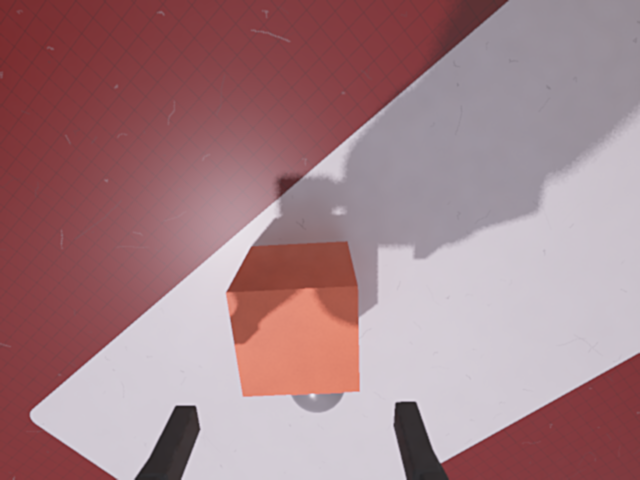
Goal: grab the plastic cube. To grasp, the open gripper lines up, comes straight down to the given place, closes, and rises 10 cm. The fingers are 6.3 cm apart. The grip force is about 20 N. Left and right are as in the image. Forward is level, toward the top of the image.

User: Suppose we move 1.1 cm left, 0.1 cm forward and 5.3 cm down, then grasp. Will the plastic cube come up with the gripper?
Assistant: No
